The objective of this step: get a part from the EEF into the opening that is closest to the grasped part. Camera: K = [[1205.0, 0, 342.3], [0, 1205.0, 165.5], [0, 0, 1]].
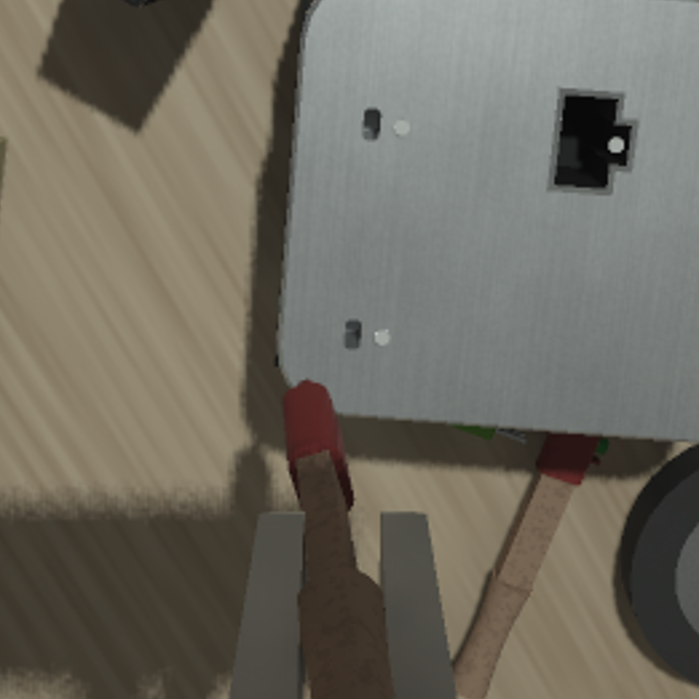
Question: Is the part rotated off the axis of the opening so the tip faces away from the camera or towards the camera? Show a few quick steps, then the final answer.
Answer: If it were straight, the part would be seen about 21° from end-on
It's seen about 24° from end-on
Its tail end leans 24 - 21 = 3° away from the camera, so its tip points towards the camera
So: towards
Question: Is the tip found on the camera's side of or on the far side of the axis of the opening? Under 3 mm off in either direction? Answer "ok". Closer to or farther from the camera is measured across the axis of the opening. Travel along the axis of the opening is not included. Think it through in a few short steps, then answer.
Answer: Tip at (308, 393), opening at (352, 334)
Gap along the axis ≈ 10.4 mm
Pushed straight in, it lands at (309, 364)
Its miss has a component of 30.6 px away from the camera
Scale that way ≈ 7.14 px/mm
Offset = 30.6 / 7.14 = 4.3 mm
So: far side
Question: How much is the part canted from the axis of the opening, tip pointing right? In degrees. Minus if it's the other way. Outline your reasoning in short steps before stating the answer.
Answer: Tip at (308, 393)
50 mm back along its center line: (343, 632)
If it were straight, that would be at (294, 613)
The difference has a component of 49.0 px right
At about 11.77 px/mm, that's 49.0 / 11.77 = 4.2 mm
Its tail end leans asin(4.2 / 50) = 5° that way, so its tip points left
So: -5
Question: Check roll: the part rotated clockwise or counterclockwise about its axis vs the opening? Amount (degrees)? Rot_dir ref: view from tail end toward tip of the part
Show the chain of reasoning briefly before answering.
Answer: Across its tip, its midline runs from (300, 396) to (315, 391)
Matched to the opening, that would run from (300, 393) to (316, 394)
So it's rolled about 21° counterclockwise
So: counterclockwise, 21 degrees
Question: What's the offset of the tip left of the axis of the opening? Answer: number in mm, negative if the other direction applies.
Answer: 5.7
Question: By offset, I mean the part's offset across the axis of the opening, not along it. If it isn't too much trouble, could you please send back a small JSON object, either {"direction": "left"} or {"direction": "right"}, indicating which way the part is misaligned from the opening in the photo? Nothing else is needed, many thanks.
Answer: {"direction": "left"}
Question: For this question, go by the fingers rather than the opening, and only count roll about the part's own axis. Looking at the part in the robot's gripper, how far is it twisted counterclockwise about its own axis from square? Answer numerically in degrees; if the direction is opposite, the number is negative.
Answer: 16
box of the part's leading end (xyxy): [297, 378, 318, 408]
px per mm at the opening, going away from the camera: 7.2
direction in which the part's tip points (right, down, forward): [-0.09, -0.22, 0.97]
